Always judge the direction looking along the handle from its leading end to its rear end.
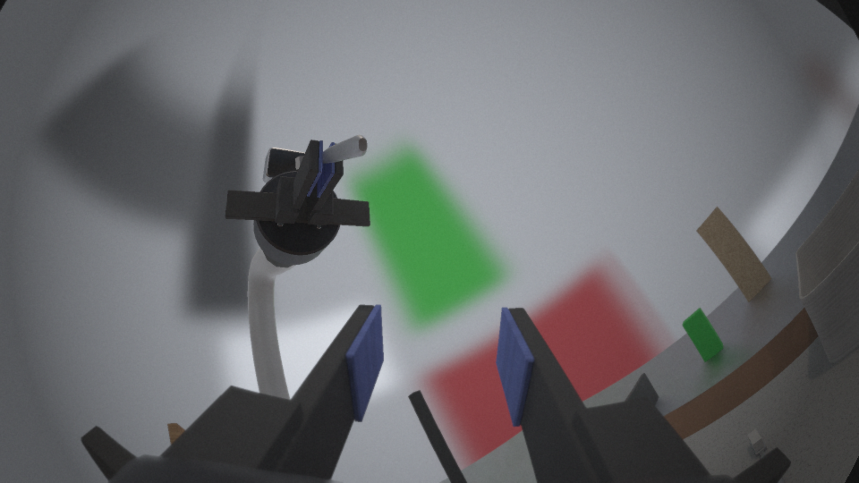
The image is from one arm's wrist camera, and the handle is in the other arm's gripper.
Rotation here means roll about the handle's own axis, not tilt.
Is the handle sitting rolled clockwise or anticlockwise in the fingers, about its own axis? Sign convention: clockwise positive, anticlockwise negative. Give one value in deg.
-12
